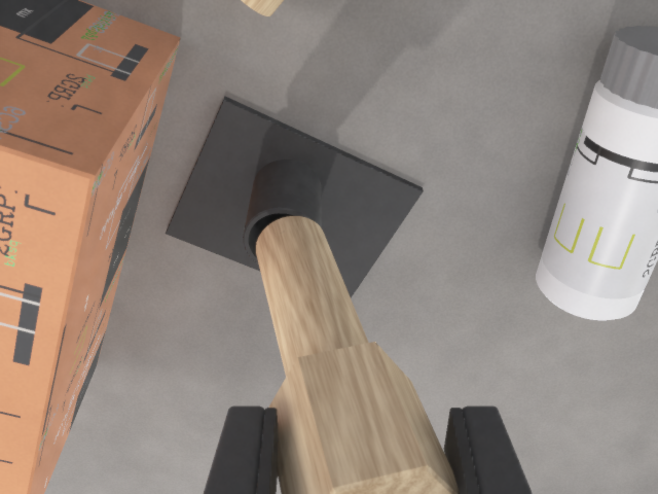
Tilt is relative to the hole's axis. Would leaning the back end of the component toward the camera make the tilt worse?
Yes

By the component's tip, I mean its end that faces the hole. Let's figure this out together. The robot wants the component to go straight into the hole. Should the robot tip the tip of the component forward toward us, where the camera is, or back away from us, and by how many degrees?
Forward toward us, 2 degrees.

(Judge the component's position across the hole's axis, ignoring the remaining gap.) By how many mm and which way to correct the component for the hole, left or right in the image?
2.5 mm left

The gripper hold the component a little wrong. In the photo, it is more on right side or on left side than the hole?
Right side

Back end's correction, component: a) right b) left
b

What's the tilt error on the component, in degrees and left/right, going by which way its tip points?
13° left

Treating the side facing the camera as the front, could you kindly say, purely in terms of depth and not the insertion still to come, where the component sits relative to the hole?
In front of it
